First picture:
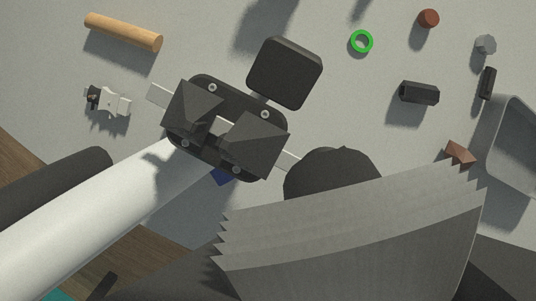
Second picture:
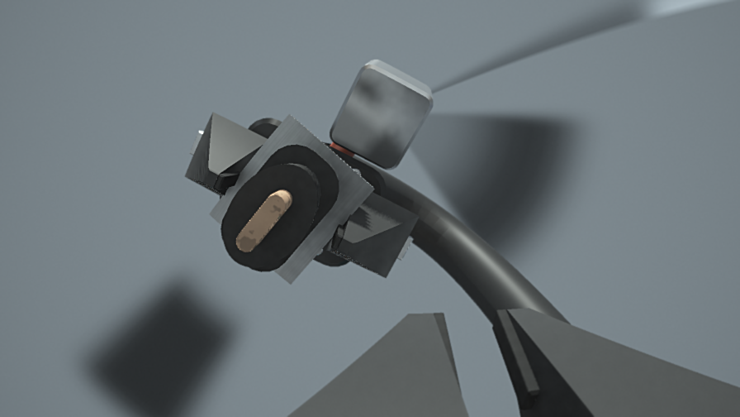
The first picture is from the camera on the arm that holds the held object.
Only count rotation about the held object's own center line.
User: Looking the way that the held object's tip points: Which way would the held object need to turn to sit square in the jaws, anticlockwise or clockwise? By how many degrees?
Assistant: Clockwise, 14 degrees
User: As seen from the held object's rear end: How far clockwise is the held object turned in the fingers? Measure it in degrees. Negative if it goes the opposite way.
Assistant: -14
